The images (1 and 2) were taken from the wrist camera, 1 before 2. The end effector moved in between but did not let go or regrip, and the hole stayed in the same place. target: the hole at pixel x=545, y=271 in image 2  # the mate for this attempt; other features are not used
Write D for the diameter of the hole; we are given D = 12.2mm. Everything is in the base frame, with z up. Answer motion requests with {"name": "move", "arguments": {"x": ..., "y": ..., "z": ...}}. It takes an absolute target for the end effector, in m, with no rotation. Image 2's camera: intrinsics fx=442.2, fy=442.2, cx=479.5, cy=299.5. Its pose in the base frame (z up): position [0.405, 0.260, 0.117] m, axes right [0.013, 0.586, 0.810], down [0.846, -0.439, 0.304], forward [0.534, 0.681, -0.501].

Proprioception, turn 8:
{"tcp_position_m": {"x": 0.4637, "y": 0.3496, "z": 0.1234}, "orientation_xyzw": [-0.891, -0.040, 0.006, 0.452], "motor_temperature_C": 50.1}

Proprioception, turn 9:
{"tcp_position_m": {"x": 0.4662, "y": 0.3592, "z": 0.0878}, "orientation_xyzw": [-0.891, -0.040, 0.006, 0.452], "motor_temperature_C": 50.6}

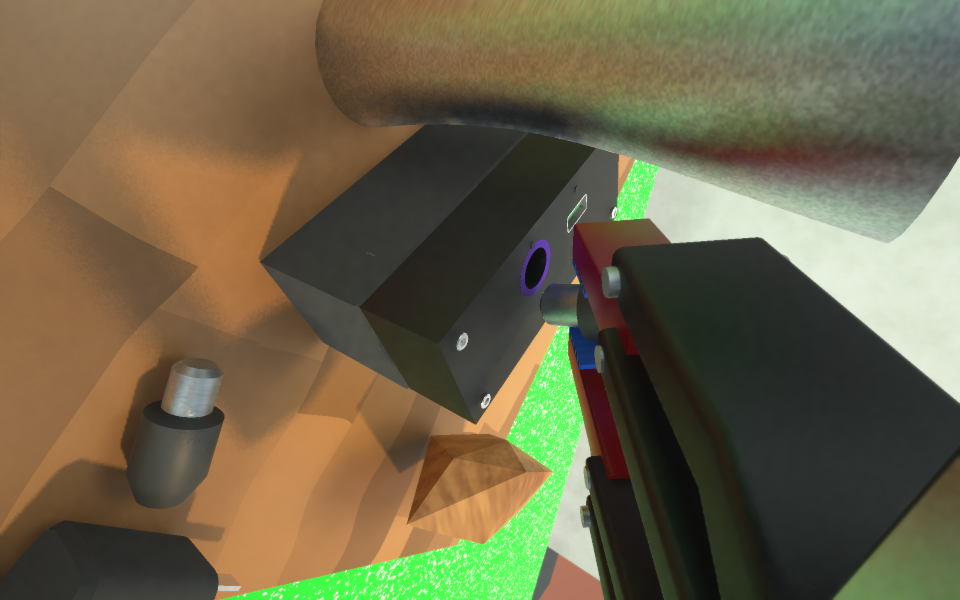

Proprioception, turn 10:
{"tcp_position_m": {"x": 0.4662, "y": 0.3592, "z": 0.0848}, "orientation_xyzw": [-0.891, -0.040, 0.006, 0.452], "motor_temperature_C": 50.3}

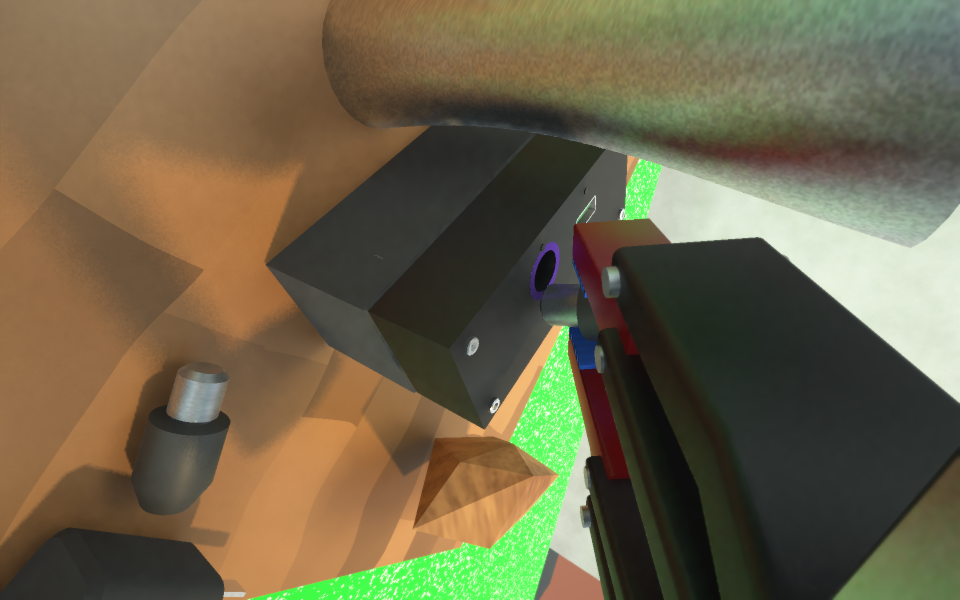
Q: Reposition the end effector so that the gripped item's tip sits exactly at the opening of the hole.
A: {"name": "move", "arguments": {"x": 0.4571, "y": 0.3609, "z": 0.0825}}
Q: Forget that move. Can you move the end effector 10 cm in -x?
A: {"name": "move", "arguments": {"x": 0.3662, "y": 0.3592, "z": 0.0848}}
